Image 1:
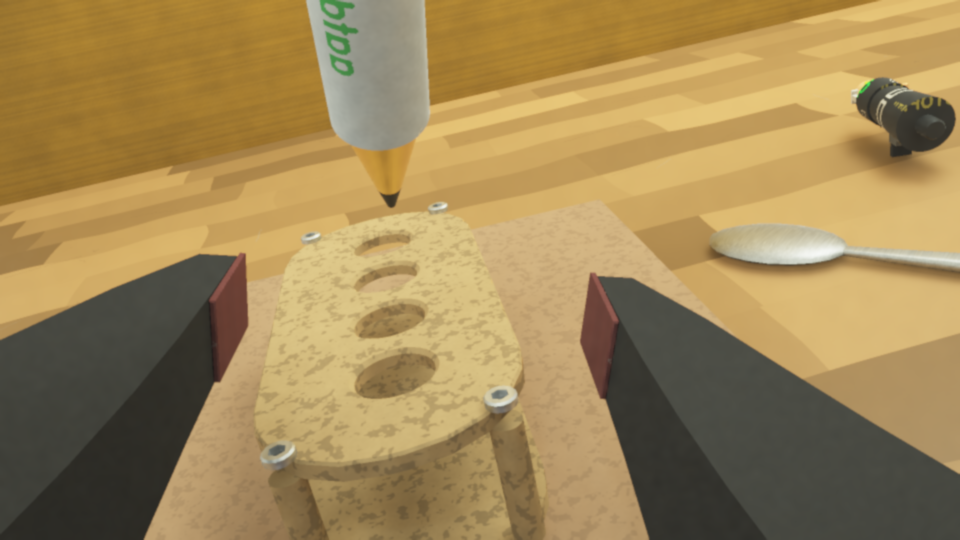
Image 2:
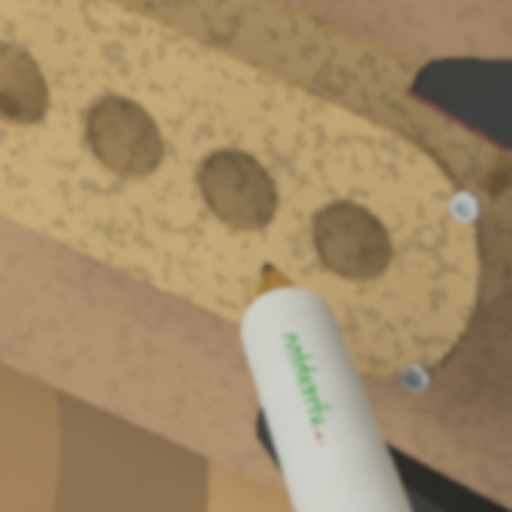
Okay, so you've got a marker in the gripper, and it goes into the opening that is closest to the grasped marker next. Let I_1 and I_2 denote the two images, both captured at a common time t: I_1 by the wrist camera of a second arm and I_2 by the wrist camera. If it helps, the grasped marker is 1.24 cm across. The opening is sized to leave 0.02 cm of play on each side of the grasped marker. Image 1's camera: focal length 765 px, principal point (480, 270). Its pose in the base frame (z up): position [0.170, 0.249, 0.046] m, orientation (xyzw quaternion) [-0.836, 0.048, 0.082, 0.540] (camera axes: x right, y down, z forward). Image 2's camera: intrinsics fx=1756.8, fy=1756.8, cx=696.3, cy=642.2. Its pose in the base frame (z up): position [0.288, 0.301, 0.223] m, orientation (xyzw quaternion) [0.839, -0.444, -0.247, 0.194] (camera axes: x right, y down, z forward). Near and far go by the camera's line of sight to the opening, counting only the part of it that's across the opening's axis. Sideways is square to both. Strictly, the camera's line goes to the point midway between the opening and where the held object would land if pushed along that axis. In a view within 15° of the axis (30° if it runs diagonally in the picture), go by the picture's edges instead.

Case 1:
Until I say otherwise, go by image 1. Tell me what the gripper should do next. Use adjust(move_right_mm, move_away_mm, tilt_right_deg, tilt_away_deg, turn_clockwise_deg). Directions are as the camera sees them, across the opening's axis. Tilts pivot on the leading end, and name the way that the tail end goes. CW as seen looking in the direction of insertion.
adjust(-6.0, -2.6, -4, 34, 0)

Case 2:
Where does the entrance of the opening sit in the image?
(393, 371)

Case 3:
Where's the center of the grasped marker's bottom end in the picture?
(391, 204)

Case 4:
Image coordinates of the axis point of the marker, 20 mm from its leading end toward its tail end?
(378, 103)

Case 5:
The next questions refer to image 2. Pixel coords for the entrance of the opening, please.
(350, 245)

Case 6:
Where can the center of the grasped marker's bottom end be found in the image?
(266, 266)

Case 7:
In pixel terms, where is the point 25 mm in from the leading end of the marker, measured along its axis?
(298, 355)

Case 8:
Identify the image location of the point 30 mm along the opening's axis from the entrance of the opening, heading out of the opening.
(263, 323)

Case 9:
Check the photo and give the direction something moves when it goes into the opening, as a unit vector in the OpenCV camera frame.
[0.24, -0.54, 0.80]

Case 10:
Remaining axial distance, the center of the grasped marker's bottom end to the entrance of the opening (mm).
25.4 mm

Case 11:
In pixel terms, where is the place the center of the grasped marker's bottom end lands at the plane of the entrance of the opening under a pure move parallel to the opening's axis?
(340, 203)

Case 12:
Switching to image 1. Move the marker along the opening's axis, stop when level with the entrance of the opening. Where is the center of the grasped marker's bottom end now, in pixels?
(429, 353)

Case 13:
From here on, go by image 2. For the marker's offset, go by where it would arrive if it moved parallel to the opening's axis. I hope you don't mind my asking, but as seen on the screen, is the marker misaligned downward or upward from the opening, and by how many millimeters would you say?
Upward, 5.4 mm

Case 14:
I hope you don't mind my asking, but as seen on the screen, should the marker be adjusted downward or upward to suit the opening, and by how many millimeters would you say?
Downward, 5.4 mm

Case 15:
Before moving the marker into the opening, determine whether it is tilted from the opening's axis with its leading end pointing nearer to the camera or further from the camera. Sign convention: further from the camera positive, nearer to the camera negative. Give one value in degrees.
23

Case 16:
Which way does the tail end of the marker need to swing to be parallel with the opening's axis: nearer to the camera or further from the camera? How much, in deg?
23° further
